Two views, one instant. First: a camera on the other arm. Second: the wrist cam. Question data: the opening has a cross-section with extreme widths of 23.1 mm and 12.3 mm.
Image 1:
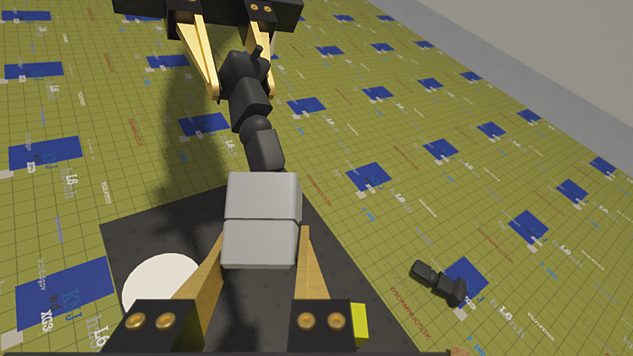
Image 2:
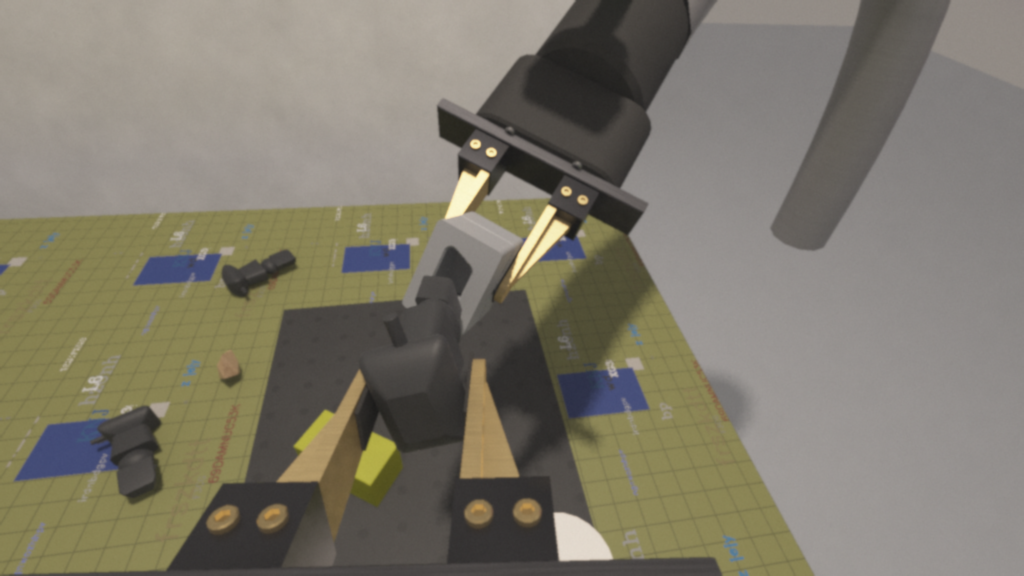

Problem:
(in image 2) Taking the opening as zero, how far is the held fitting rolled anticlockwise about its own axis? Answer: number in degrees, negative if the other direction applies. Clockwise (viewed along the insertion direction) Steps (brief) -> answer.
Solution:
Across its tip, its midline runs from x=434, y=296 to x=455, y=291
Matched to the opening, that would run from x=434, y=290 to x=455, y=298
So it's rolled about 39° anticlockwise
Answer: 39

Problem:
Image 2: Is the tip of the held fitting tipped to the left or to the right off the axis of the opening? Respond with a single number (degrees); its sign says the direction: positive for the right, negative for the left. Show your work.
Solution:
Tip at x=445, y=294
50 mm back along its center line: x=425, y=378
If it were straight, that would be at x=372, y=341
The difference has a component of 45.3 px to the right
At about 3.43 px/mm, that's 45.3 / 3.43 = 13.2 mm
Its rear end leans asin(13.2 / 50) = 15° that way, so its tip points to the left
Answer: -15

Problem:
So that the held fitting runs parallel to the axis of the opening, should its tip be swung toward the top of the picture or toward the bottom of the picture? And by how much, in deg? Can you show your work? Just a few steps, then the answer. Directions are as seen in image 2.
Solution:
Tip at x=445, y=294
50 mm back along its center line: x=425, y=378
If it were straight, that would be at x=372, y=341
The difference has a component of 36.1 px toward the bottom of the picture
At about 3.51 px/mm, that's 36.1 / 3.51 = 10.3 mm
Its rear end leans asin(10.3 / 50) = 12° that way, so its tip points toward the top of the picture
Answer: down, 12 degrees

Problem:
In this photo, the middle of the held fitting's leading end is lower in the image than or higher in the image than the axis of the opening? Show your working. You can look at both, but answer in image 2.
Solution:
Tip at x=445, y=294, opening at x=449, y=280
Gap along the axis ≈ 4.5 mm
Pushed straight in, it lands at x=449, y=291
Its miss has a component of 11.1 px toward the bottom of the picture
Scale that way ≈ 2.62 px/mm
Offset = 11.1 / 2.62 = 4.2 mm
Answer: lower

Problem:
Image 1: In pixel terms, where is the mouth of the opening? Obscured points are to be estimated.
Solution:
x=270, y=183

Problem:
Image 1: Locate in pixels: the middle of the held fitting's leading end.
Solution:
x=268, y=176

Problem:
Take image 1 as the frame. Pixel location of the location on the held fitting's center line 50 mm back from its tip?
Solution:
x=242, y=89

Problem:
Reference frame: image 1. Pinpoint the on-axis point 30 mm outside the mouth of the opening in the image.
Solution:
x=273, y=122

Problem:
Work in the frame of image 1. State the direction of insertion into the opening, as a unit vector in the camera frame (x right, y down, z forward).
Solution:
[-0.01, 0.96, -0.26]

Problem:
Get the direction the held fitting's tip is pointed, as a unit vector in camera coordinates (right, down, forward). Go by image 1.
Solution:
[0.32, 0.89, -0.32]

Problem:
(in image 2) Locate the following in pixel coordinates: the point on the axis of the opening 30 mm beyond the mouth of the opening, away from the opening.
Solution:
x=413, y=301

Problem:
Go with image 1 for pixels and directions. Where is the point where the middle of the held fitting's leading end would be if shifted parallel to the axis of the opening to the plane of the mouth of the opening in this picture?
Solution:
x=267, y=185
